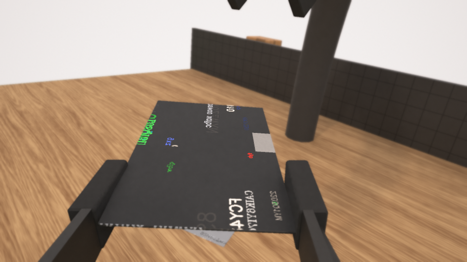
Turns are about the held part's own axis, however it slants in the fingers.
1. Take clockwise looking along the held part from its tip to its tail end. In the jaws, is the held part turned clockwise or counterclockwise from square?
counterclockwise
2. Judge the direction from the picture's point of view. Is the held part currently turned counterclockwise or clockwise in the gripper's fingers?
clockwise
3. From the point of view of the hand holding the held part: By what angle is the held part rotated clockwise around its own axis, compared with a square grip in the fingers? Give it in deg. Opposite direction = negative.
+6
